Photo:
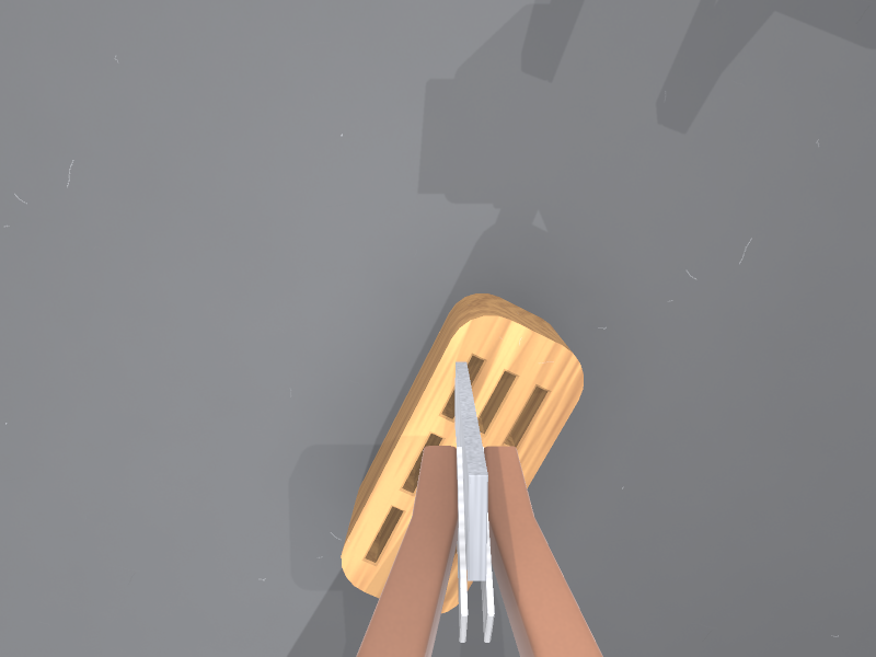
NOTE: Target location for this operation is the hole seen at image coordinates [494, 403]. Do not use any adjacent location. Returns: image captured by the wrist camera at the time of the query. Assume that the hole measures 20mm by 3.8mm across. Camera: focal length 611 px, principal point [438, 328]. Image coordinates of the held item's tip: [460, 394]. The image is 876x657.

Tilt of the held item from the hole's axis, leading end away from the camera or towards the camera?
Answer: Away
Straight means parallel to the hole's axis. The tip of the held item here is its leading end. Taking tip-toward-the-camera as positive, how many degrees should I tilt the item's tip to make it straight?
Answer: 2 degrees
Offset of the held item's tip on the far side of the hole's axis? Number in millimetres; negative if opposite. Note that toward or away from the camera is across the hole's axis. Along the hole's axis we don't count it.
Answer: -5
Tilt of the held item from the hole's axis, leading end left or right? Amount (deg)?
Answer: Left, 1°
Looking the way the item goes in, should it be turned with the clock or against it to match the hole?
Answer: With it
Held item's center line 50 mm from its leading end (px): [469, 466]
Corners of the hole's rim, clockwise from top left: [505, 371], [516, 376], [484, 435], [473, 429]
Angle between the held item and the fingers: 31°
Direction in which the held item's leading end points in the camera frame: [0.00, -0.20, 0.98]
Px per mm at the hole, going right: 3.4
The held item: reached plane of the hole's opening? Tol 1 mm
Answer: Yes
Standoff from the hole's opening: 0 mm
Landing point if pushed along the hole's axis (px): [460, 393]
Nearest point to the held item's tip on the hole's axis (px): [494, 404]
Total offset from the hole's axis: 10 mm
